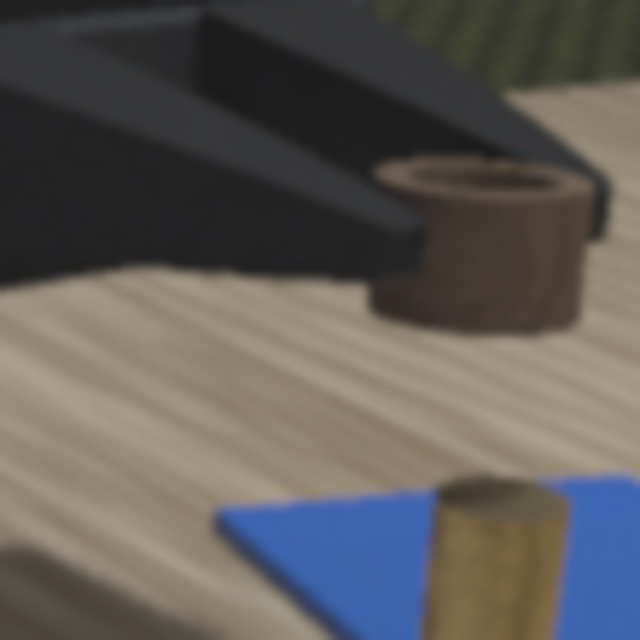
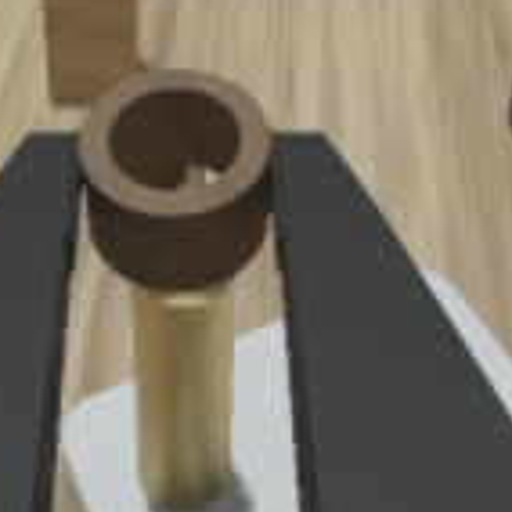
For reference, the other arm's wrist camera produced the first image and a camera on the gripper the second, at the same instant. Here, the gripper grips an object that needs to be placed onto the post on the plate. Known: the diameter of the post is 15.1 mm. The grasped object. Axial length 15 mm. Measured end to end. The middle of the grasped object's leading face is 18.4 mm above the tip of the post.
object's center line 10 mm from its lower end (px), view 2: x=175, y=162
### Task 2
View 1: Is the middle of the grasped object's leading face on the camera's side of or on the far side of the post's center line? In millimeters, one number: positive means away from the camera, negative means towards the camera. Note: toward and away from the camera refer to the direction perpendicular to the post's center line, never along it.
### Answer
+6.0
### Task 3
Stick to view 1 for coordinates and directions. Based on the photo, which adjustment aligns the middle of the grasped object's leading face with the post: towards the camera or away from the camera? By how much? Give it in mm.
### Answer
6.0 mm towards
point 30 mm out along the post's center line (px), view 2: x=185, y=103
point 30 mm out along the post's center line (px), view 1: x=534, y=227
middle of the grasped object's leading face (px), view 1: x=472, y=314
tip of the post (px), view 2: x=184, y=262
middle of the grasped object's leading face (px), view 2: x=178, y=215
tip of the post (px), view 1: x=502, y=498
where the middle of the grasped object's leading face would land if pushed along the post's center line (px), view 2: x=178, y=310
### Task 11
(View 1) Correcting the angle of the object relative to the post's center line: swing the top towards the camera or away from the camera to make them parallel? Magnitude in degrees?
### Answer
4° towards
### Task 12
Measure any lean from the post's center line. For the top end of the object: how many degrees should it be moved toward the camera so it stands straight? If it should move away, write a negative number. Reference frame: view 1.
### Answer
+4°
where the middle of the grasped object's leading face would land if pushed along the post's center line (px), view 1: x=454, y=475
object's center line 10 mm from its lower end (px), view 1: x=480, y=222
